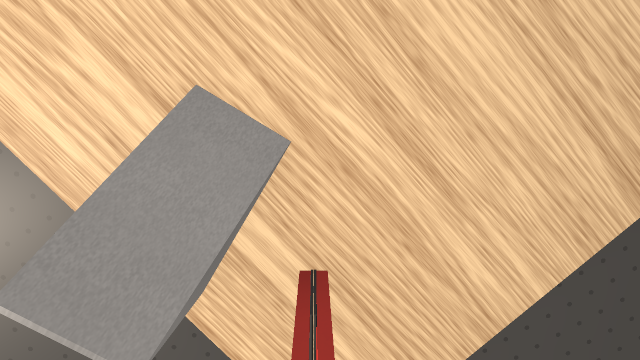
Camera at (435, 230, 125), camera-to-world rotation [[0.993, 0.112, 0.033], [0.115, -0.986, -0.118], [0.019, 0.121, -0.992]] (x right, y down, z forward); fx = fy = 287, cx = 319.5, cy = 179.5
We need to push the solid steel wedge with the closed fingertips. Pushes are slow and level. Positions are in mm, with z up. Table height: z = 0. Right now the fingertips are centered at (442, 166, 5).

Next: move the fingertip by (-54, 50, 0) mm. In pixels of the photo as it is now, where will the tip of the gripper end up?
(197, 165)

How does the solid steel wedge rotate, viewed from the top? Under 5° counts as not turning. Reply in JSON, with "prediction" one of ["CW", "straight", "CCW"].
{"prediction": "CCW"}
